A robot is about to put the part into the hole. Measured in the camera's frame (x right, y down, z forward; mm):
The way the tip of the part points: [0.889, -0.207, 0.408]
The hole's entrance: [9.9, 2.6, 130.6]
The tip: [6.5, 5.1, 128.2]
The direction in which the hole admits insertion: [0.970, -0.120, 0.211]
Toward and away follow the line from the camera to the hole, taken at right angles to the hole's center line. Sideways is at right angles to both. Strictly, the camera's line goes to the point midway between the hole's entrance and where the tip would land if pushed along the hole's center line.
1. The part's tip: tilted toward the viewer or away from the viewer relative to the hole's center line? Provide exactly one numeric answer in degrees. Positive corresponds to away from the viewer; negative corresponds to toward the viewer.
12
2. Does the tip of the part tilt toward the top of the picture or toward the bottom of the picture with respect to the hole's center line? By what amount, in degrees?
Up, 6 degrees
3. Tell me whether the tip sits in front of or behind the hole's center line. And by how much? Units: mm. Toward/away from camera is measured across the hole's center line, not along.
In front, 1.5 mm
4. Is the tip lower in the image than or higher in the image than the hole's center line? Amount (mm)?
Lower, 2.1 mm
